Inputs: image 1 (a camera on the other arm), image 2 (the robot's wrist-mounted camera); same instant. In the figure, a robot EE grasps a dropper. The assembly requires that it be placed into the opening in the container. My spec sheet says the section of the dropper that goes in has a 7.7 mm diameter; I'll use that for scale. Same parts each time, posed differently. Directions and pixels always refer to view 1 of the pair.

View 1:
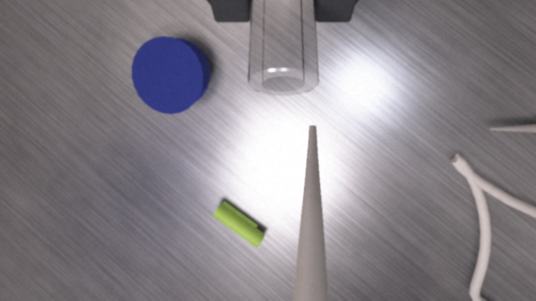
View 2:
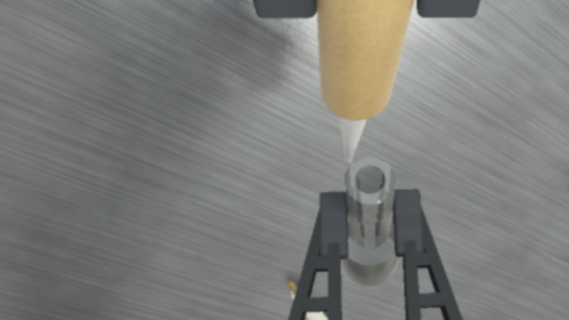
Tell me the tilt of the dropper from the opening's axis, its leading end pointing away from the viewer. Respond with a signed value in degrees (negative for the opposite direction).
7
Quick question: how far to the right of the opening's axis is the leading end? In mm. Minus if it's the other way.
5.5
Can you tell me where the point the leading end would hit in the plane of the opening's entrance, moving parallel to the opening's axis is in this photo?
(311, 88)
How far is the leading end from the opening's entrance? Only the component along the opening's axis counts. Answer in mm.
7.8 mm

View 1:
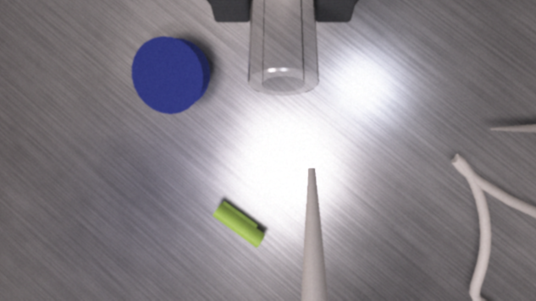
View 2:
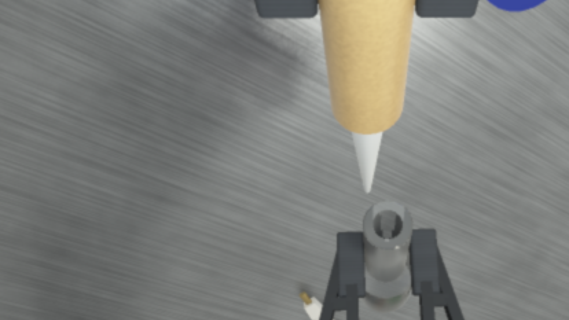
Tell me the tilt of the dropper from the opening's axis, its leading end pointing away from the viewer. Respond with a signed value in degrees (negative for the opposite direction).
-1
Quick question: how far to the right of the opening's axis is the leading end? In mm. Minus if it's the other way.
5.1
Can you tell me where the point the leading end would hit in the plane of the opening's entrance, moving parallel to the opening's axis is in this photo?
(308, 92)
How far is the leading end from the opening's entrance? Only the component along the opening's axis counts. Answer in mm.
15.3 mm

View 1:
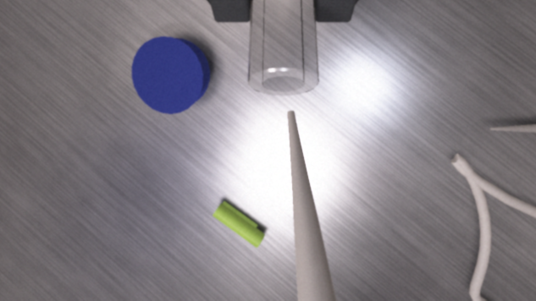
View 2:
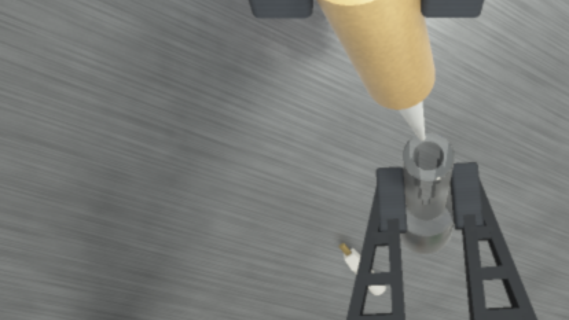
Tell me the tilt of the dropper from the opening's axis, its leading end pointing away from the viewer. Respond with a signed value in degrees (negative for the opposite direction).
6
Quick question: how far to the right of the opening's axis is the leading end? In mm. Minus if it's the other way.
1.4
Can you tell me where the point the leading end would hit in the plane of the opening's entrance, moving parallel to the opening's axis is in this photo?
(290, 90)
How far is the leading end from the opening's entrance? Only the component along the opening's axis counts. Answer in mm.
4.5 mm

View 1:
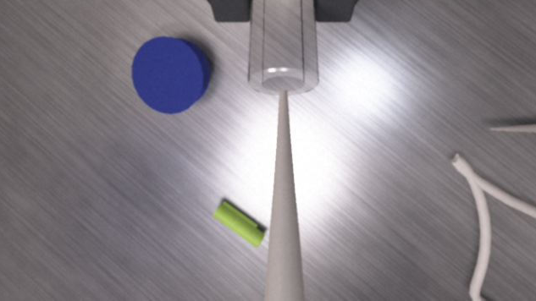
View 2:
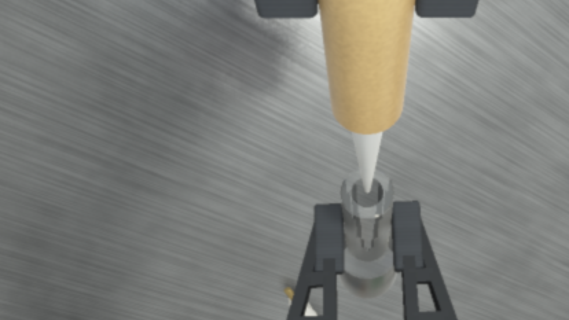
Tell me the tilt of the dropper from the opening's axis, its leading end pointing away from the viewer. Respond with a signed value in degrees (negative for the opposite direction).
0
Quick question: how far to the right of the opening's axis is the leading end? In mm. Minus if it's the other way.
0.0
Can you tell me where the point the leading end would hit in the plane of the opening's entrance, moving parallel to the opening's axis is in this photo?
(283, 84)
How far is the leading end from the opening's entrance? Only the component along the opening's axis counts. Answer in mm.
1.5 mm

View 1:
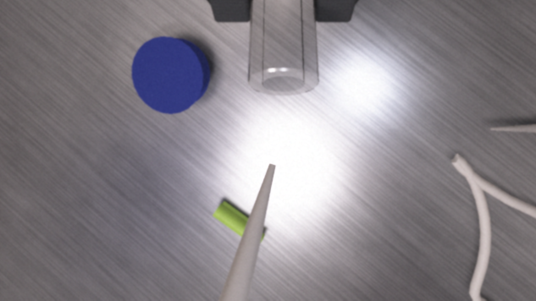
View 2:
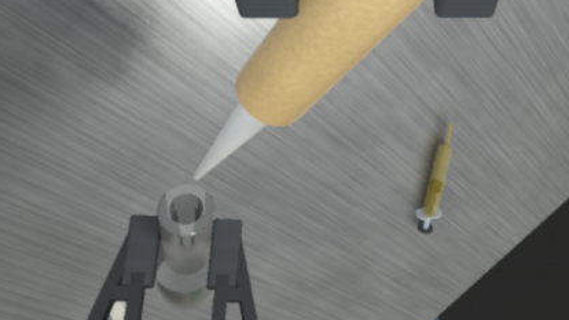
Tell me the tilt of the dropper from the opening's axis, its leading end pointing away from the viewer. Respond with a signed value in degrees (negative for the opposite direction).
0
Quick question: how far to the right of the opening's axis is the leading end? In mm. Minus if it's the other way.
-2.0
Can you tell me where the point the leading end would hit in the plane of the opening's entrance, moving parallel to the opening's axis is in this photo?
(273, 90)
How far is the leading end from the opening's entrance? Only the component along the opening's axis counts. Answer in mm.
14.8 mm
